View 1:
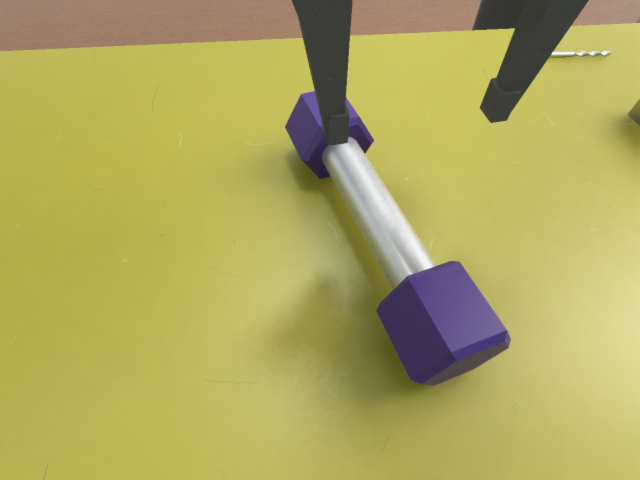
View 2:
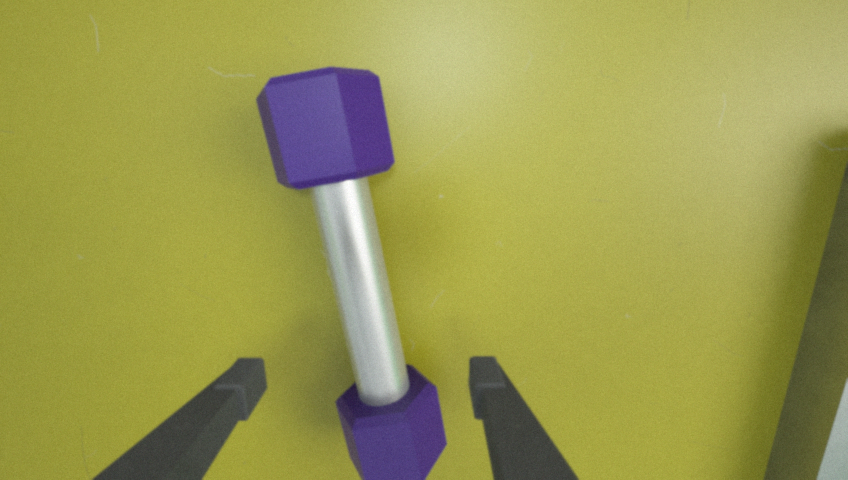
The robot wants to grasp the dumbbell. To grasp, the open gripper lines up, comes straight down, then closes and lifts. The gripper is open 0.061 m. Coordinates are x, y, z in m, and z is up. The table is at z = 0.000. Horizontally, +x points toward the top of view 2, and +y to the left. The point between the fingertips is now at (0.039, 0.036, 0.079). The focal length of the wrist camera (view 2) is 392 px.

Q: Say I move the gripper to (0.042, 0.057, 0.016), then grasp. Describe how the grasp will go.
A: It's held firmly, and lifts cleanly.
